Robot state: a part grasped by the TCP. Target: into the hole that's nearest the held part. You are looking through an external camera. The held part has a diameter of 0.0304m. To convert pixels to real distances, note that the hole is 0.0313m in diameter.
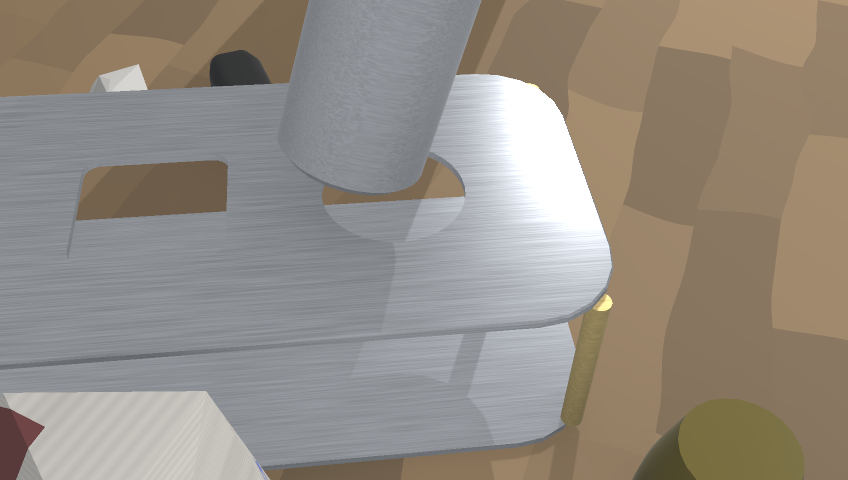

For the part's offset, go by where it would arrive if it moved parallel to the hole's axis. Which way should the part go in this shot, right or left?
It should go right.
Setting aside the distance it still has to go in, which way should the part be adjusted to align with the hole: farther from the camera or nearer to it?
Farther
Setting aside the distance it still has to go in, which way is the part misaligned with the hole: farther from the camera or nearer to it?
Nearer
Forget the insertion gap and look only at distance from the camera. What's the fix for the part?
Move it away from the camera.
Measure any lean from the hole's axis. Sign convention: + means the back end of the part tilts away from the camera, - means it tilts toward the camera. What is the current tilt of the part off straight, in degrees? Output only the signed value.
+10
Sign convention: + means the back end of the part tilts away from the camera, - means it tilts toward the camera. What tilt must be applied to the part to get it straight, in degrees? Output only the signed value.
-10
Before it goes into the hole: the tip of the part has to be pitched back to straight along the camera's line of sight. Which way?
Away from the lens
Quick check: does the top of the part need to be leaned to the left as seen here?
Yes.
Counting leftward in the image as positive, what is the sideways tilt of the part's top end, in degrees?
-15°
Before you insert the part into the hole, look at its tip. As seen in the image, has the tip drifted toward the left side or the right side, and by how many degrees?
The left side, 15 degrees
